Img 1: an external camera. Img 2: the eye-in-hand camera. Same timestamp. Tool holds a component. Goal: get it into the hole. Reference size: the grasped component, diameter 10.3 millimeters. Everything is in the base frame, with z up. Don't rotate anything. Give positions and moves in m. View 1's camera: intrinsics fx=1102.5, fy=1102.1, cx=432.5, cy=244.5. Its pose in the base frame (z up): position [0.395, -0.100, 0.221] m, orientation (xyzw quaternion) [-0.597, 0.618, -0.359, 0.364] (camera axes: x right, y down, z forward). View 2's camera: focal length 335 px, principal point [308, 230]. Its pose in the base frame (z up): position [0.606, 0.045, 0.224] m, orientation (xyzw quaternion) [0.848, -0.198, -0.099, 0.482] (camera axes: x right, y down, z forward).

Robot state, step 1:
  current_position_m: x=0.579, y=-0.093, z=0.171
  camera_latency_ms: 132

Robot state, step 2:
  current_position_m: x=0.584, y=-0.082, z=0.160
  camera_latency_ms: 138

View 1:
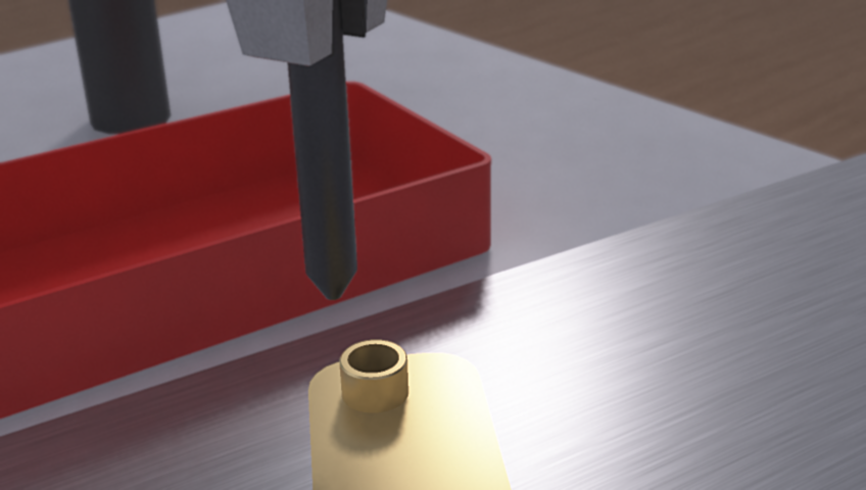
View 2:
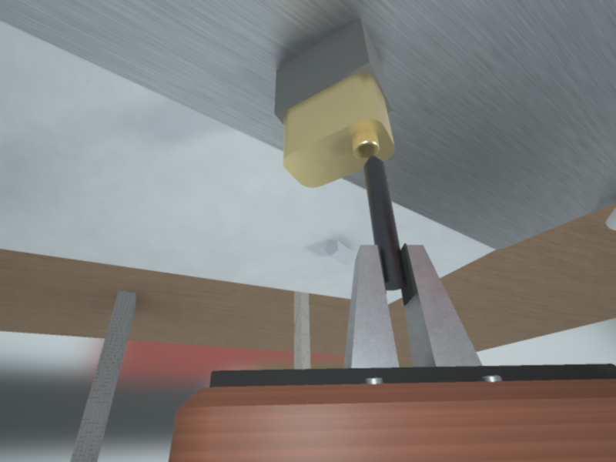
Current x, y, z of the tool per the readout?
x=0.584, y=-0.082, z=0.160

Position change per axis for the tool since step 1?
x=0.005, y=0.011, z=-0.011

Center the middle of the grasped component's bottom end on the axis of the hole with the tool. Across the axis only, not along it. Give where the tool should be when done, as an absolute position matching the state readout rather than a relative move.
x=0.580, y=-0.090, z=0.160

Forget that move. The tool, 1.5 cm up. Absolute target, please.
x=0.584, y=-0.082, z=0.175

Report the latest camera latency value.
138 ms
